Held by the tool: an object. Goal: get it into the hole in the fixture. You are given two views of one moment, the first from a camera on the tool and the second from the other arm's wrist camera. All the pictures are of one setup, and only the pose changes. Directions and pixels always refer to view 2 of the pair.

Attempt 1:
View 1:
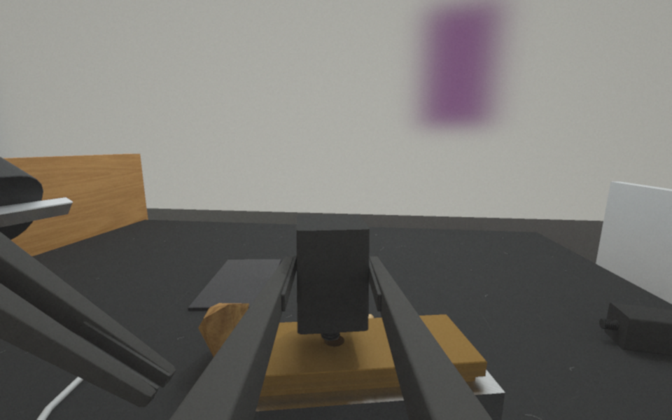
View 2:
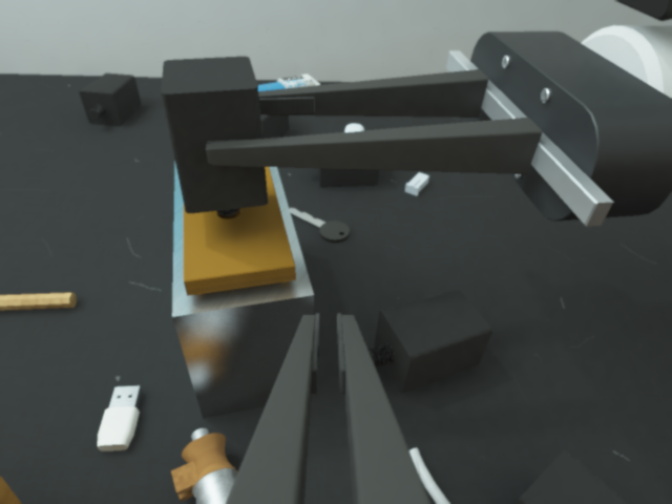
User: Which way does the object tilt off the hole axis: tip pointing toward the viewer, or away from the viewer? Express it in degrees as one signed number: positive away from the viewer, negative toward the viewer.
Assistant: 0

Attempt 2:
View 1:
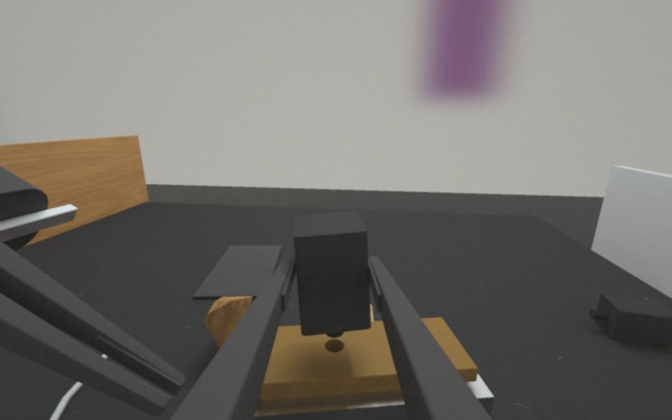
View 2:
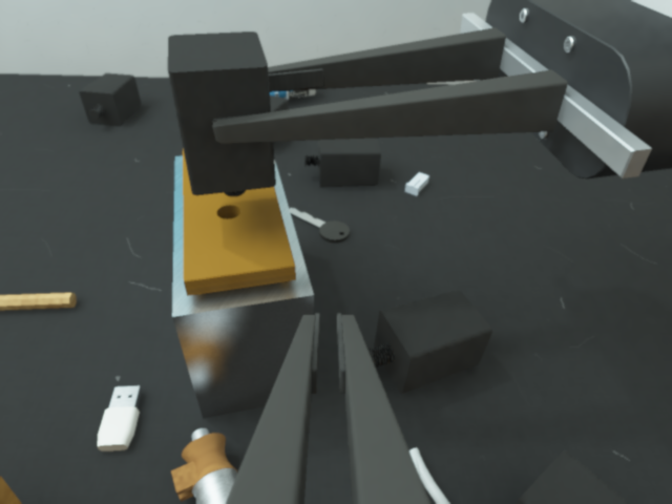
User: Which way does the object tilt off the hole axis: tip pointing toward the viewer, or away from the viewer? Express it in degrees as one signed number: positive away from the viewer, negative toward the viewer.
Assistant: 3
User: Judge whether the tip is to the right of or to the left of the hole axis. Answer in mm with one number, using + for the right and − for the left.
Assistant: 4

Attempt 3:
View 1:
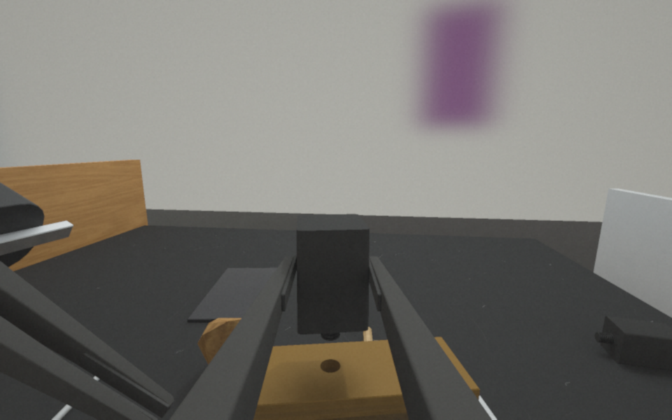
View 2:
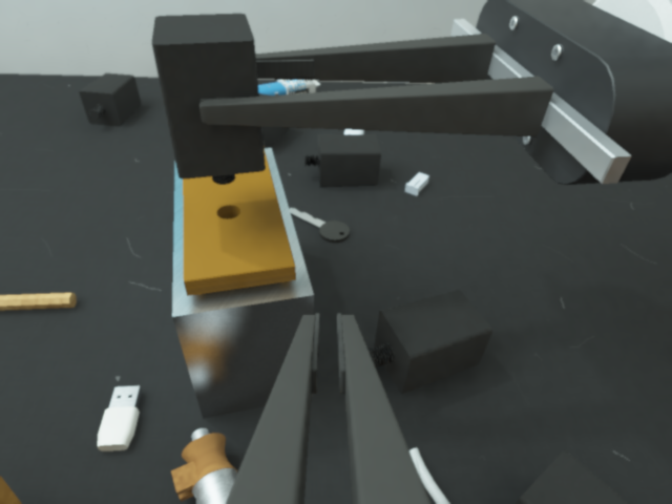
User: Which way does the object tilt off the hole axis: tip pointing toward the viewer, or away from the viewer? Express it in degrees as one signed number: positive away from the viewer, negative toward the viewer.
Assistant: 0
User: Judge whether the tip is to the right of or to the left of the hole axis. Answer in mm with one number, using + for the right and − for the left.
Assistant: 0

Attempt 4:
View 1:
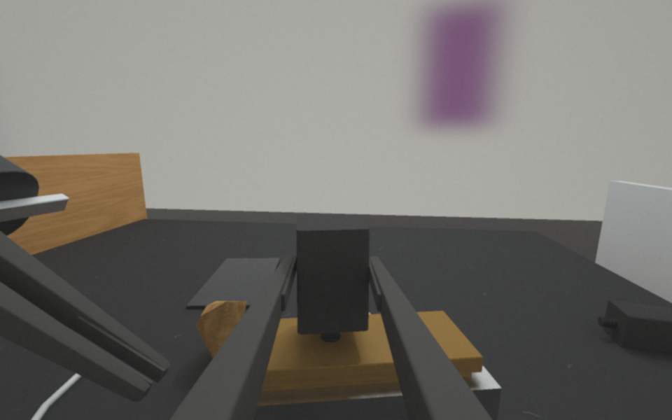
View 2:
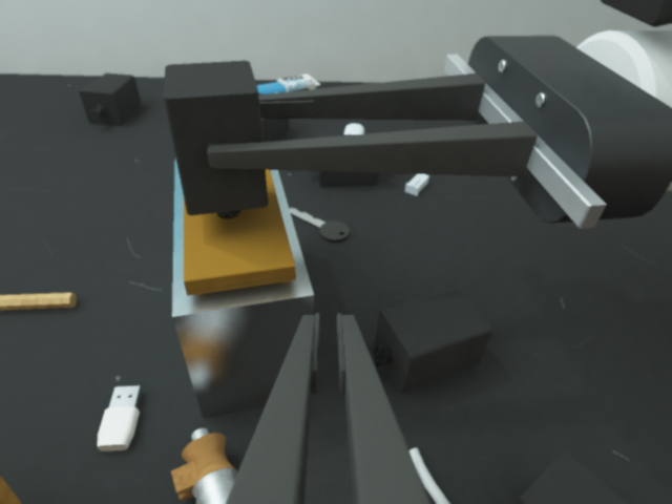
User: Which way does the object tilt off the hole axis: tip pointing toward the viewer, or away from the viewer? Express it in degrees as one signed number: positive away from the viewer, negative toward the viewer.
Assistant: 0
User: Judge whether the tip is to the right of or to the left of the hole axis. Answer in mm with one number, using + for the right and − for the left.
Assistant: 0

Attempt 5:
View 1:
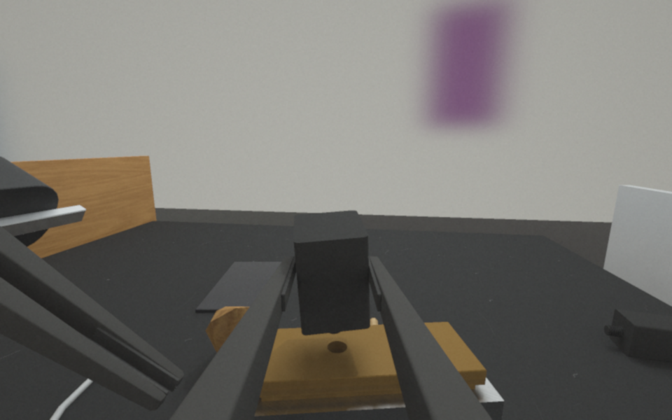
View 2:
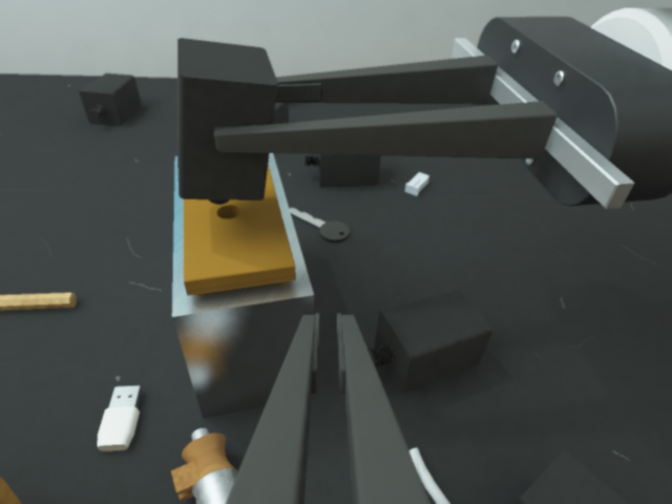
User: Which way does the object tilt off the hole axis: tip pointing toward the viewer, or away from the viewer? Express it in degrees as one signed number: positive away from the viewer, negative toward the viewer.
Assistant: 4
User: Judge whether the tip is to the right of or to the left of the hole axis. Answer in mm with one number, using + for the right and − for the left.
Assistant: -3
